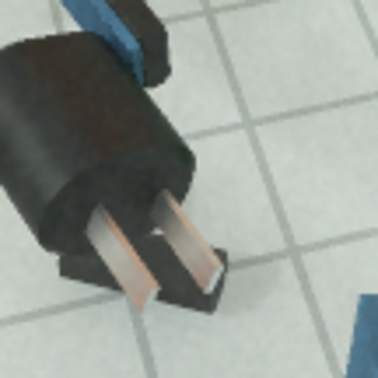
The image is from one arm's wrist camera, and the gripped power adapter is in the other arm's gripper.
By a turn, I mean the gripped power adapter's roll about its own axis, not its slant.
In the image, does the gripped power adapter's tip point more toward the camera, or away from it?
toward
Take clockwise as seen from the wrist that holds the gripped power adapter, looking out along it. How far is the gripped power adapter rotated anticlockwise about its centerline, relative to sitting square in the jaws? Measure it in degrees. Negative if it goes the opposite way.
24
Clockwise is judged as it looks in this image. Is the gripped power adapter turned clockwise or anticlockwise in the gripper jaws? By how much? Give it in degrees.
clockwise, 24°
